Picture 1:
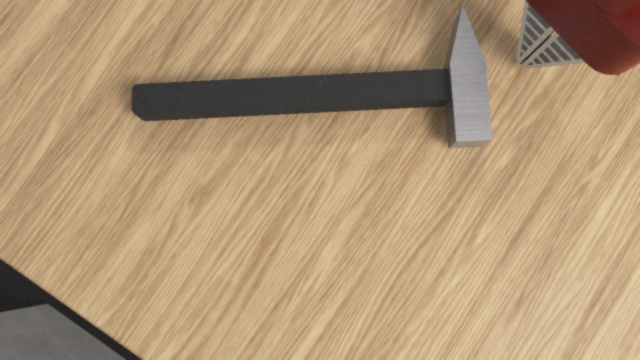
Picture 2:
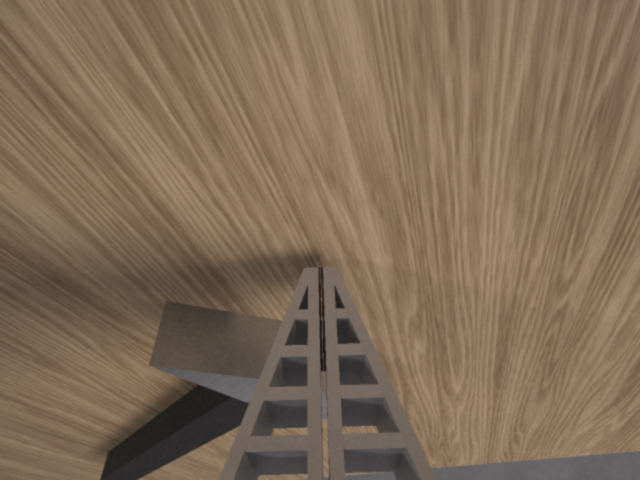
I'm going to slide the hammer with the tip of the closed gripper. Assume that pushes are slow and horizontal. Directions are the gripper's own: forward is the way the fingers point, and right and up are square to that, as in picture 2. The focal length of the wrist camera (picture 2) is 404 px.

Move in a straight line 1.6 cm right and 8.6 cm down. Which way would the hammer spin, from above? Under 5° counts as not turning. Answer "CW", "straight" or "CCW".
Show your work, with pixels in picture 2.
The push goes from (321, 282) to (356, 383).
In picture 2, it goes mostly down.
The center of mass is at (273, 381). Projected to the push's height, it's at (274, 368).
The push's line passes right of the center of mass.
Pushing down, right of the center of mass, turns it clockwise.
Answer: CW

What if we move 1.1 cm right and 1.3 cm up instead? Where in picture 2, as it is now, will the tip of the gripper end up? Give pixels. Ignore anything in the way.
(358, 257)

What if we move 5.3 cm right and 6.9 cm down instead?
(441, 366)

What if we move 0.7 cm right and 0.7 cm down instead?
(341, 294)

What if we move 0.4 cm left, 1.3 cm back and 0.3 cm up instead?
(309, 313)
